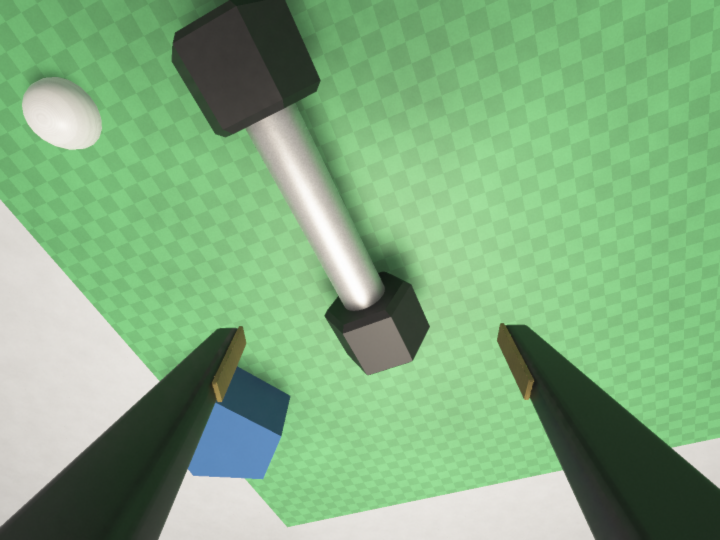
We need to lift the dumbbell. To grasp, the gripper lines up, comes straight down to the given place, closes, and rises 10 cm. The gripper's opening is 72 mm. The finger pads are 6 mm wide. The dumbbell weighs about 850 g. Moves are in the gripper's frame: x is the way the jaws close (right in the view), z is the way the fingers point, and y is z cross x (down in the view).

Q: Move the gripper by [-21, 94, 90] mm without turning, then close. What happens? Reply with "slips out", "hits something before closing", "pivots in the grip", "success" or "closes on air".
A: closes on air

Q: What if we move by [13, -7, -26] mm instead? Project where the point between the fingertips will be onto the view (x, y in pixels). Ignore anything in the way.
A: [429, 382]
